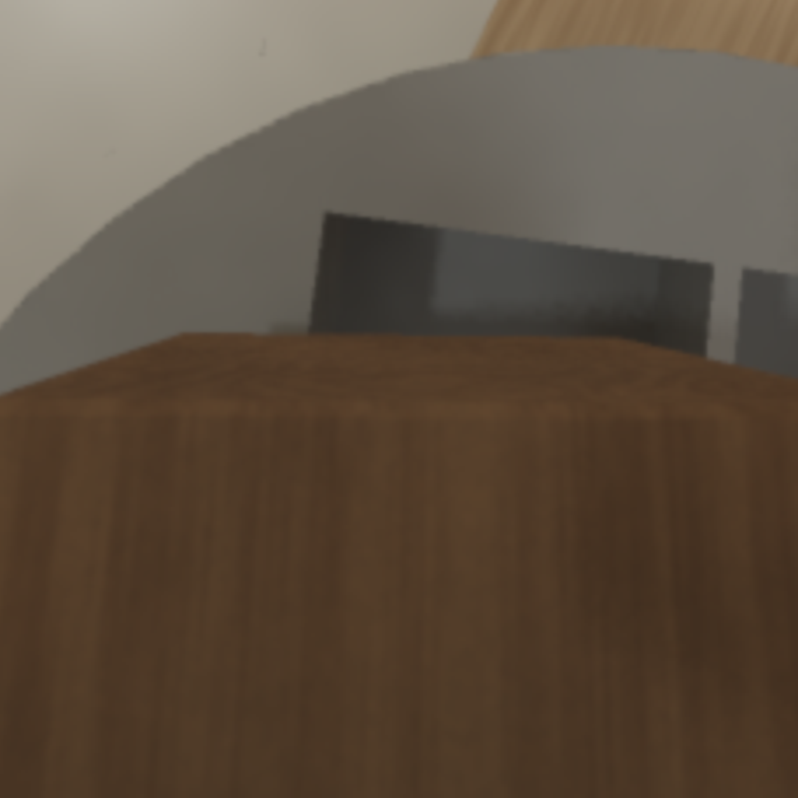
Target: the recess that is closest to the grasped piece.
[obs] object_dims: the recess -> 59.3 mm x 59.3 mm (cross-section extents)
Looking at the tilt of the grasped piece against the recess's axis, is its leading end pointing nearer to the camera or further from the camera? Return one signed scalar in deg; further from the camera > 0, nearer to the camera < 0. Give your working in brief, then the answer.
If it were straight, the grasped piece would be seen about 26° from end-on
It's seen about 15° from end-on
Its tail end leans 26 - 15 = 11° nearer to the camera, so its leading end points further from the camera
Answer: 11
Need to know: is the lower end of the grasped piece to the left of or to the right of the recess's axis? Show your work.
Leading end at (397, 583), recess at (494, 442)
Gap along the axis ≈ 19.9 mm
Pushed straight in, it lands at (407, 512)
Its miss has a component of 83.7 px to the left
Scale that way ≈ 6.8 px/mm
Offset = 83.7 / 6.8 = 12.3 mm
Answer: Left
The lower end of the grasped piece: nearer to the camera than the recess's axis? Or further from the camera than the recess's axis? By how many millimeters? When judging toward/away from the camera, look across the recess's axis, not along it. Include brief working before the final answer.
Leading end at (397, 583), recess at (494, 442)
Gap along the axis ≈ 19.9 mm
Pushed straight in, it lands at (407, 512)
Its miss has a component of 75.8 px further from the camera
Scale that way ≈ 7.17 px/mm
Offset = 75.8 / 7.17 = 10.6 mm
Answer: 10.6 mm further
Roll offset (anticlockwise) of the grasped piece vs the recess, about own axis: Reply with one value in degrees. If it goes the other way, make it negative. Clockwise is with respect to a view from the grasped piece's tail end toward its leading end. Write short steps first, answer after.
Across its leading end, its midline runs from (167, 585) to (618, 581)
Matched to the recess, that would run from (171, 558) to (617, 607)
So it's rolled about 6° anticlockwise
Answer: 6
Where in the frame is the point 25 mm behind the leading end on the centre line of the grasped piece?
(408, 656)
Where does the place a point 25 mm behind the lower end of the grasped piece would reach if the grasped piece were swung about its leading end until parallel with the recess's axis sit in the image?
(378, 713)
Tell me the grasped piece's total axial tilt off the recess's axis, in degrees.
13
